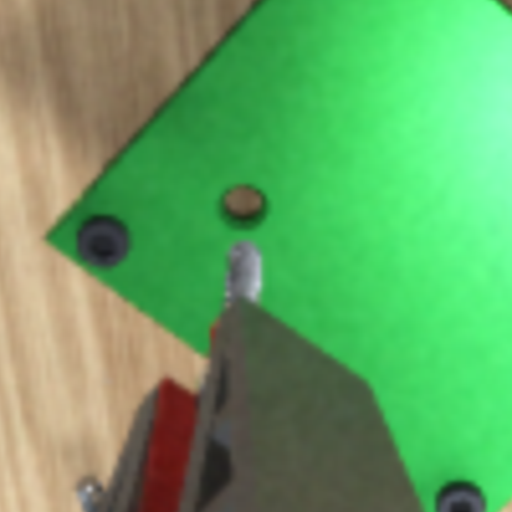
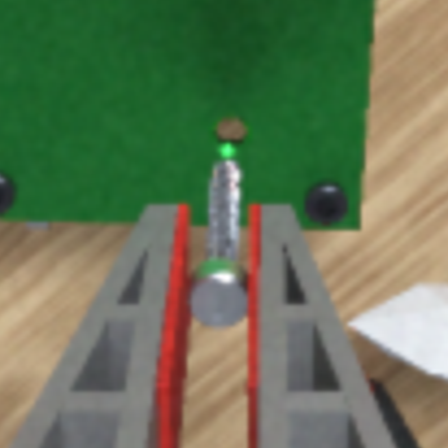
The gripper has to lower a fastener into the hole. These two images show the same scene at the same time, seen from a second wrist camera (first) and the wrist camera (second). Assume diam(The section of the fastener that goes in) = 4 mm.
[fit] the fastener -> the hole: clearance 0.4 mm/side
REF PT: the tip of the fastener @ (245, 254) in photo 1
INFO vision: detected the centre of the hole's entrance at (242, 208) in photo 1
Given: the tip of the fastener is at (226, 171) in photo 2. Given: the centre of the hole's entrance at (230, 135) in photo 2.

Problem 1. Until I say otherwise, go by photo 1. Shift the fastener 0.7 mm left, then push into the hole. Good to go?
Yes. It's already straight, so go ahead.
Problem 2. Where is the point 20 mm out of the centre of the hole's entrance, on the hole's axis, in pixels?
(235, 291)
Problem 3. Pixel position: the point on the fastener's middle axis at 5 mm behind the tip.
(243, 275)
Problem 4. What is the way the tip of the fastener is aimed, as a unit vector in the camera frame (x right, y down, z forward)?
[0.00, -0.34, 0.94]
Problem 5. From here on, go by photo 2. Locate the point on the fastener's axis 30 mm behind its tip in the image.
(219, 301)
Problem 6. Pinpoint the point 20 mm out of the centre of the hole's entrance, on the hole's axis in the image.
(227, 208)
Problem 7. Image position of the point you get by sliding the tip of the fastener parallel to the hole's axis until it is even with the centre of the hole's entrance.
(228, 131)
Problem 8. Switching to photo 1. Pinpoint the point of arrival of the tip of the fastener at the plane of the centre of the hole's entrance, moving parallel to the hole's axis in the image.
(248, 209)
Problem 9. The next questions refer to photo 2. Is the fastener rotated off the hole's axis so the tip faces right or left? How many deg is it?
0.0°
